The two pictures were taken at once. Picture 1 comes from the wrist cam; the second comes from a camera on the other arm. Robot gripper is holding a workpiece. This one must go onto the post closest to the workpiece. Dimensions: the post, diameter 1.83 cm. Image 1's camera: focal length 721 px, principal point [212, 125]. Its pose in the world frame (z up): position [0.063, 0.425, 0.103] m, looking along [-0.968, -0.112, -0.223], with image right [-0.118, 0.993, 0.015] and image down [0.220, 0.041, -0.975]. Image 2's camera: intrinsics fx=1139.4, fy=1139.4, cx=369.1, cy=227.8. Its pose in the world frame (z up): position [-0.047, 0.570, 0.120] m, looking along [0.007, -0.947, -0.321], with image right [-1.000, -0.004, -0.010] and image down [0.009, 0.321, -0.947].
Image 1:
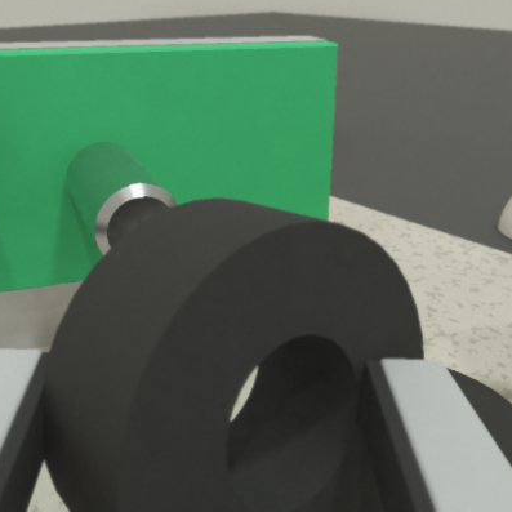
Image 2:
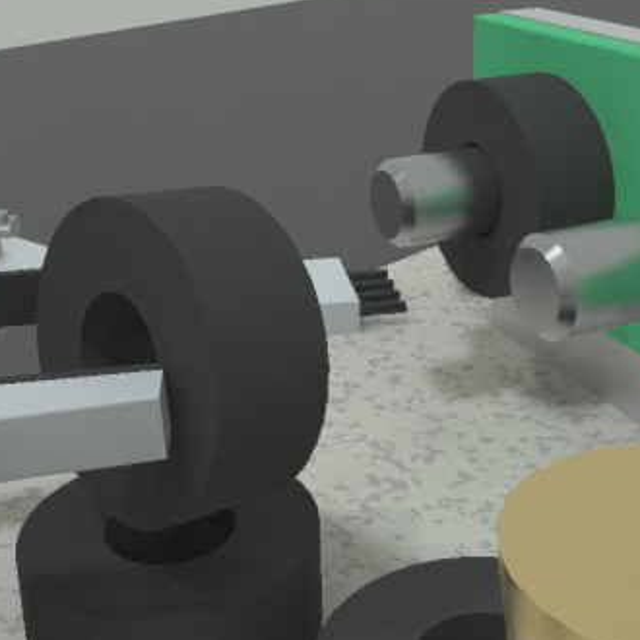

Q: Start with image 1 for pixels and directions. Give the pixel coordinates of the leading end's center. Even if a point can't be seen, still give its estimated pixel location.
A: [201, 369]
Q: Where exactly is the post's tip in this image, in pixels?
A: [141, 229]
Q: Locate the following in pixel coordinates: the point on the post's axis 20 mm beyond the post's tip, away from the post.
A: [170, 268]
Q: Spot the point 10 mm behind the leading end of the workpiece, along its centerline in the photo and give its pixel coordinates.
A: [248, 396]
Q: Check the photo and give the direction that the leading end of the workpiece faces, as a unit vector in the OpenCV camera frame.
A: [-0.60, -0.06, 0.80]
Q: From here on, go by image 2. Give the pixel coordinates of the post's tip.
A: [534, 289]
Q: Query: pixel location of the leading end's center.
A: [226, 340]
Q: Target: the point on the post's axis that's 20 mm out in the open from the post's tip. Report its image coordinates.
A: [428, 312]
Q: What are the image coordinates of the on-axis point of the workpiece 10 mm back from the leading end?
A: [170, 353]
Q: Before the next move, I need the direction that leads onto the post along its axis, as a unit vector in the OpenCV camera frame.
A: [0.89, -0.15, 0.42]
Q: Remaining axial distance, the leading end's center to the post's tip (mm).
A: 51.8 mm
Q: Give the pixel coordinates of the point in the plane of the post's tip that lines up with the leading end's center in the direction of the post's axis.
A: [516, 281]
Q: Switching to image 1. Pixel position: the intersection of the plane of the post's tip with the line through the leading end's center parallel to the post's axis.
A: [116, 234]
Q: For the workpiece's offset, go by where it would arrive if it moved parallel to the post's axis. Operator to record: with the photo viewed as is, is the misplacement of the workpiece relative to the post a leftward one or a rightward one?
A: Leftward
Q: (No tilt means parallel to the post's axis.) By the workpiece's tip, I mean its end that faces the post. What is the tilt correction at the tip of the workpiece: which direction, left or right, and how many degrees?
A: Right, 17°
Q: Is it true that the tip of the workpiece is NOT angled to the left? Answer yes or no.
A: no
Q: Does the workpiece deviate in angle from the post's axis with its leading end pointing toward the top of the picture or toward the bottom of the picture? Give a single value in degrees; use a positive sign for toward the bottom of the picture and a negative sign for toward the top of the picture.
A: 7
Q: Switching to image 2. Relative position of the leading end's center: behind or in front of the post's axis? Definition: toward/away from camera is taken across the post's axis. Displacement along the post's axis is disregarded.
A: Behind
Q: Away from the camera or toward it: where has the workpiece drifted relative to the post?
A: Away from it
